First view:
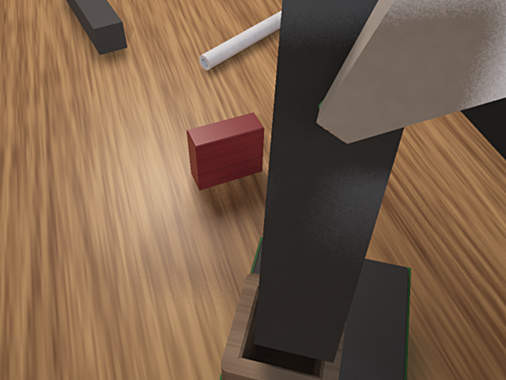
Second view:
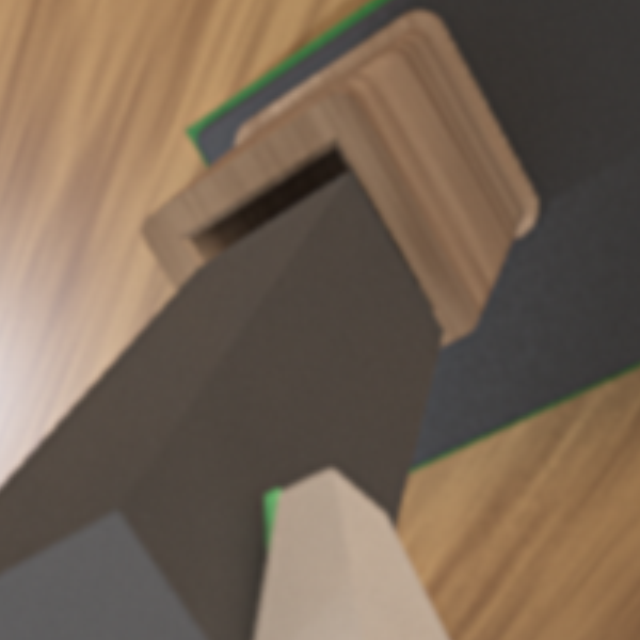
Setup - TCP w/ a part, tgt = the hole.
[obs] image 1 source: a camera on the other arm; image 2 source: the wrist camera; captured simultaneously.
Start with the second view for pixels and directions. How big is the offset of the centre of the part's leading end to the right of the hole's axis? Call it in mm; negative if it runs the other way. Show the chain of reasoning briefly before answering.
Tip at [319, 298], hole at [305, 273]
Gap along the axis ≈ 5.4 mm
Pushed straight in, it lands at [328, 286]
Its miss has a component of 24.4 px to the right
Scale that way ≈ 6.83 px/mm
Offset = 24.4 / 6.83 = 3.6 mm
So: +3.6
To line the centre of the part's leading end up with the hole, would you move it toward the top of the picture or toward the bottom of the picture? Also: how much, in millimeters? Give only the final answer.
up, 1.6 mm
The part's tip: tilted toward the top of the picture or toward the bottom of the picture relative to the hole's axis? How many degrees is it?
down, 4°
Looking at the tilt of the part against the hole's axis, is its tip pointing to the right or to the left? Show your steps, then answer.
Tip at [319, 298]
50 mm back along its center line: [251, 422]
If it were straight, that would be at [211, 443]
The difference has a component of 38.4 px to the right
At about 8.8 px/mm, that's 38.4 / 8.8 = 4.4 mm
Its back end leans asin(4.4 / 50) = 5° that way, so its tip points to the left
So: left
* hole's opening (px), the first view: [287, 329]
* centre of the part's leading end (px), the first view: [299, 319]
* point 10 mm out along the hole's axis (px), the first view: [289, 315]
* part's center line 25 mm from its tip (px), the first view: [308, 272]
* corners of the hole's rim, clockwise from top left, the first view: [259, 289], [330, 305], [319, 375], [241, 356]
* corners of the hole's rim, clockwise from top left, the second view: [187, 240], [333, 147], [426, 307], [279, 386]
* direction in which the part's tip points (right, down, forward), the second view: [0.25, -0.46, 0.85]
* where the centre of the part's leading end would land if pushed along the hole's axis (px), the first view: [298, 326]
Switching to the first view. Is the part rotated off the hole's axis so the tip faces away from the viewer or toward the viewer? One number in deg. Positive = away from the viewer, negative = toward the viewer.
-6
